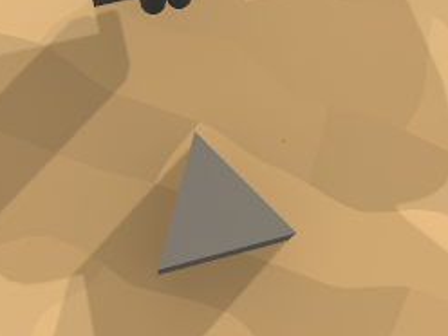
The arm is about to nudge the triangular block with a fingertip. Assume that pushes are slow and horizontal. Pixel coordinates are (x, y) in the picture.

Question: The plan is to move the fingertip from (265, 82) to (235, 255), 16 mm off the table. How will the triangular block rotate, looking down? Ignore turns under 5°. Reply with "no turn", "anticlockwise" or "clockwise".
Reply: clockwise

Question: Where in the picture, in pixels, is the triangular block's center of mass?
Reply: (214, 215)

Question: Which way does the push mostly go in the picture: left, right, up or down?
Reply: down
